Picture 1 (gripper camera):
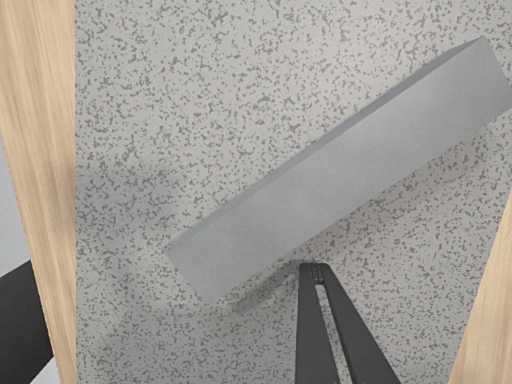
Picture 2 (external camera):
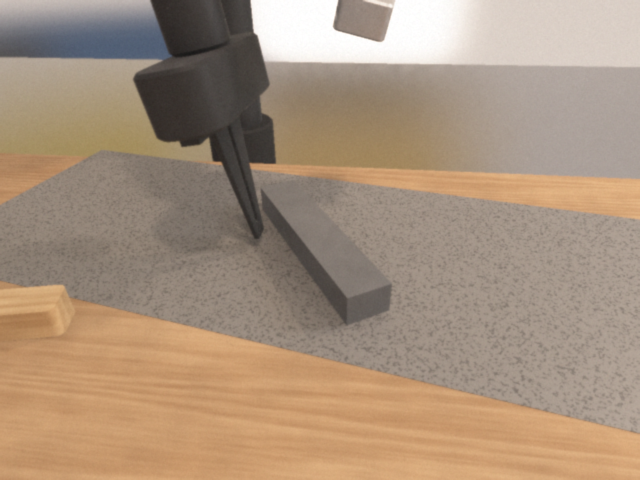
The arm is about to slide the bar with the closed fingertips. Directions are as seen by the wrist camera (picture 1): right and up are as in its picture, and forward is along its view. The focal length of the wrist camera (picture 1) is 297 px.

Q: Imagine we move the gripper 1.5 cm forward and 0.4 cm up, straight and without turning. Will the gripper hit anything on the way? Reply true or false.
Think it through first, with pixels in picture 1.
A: Path of the gripper's tip: [313, 265] to [308, 253]
Height above the table: 1.0 cm to -0.6 cm
After 1.0 cm, a finger hits the table at [307, 259].
Answer: true
